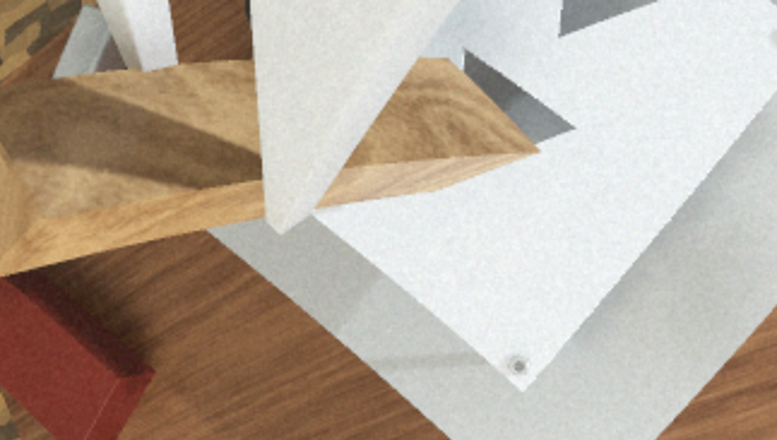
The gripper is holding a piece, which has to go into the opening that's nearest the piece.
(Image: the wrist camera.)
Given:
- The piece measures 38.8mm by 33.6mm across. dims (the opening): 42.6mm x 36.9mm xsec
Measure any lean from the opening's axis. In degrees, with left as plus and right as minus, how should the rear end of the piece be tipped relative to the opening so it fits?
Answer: -27°

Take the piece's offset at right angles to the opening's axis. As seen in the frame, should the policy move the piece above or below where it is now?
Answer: Above

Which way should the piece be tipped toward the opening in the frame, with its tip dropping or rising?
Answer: dropping

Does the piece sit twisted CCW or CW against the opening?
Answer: It sits twisted 7° CW.

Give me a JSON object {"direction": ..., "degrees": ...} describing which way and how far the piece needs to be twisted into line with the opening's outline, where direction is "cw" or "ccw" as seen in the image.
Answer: {"direction": "ccw", "degrees": 7}

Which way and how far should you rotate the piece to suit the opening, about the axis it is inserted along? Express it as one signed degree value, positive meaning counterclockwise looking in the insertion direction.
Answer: +7°
